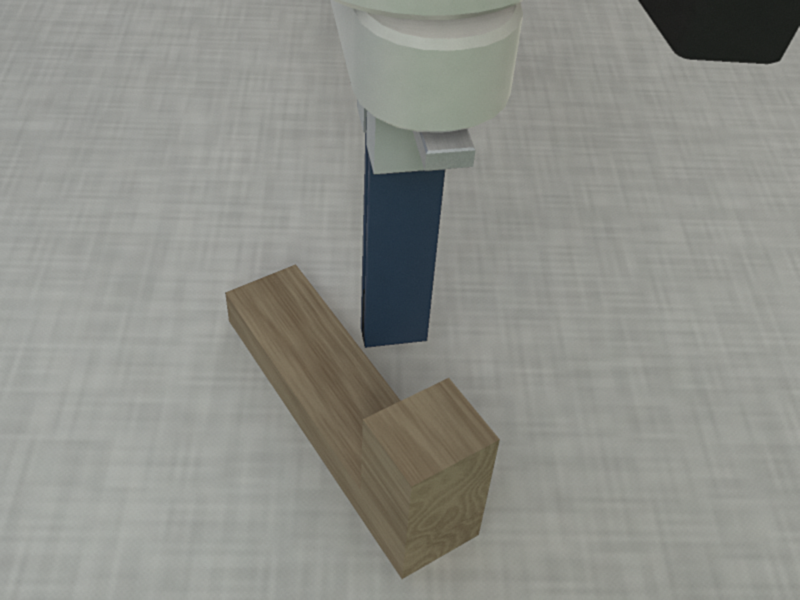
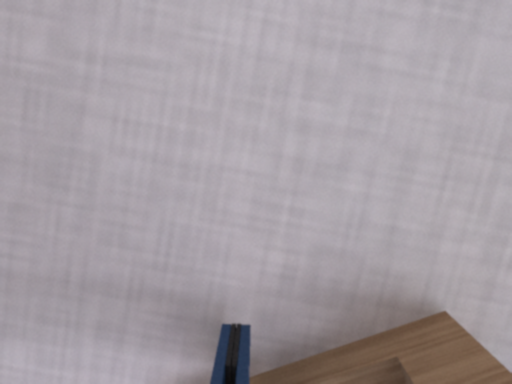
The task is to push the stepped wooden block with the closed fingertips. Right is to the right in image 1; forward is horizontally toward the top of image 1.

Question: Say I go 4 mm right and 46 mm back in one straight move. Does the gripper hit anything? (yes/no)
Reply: yes
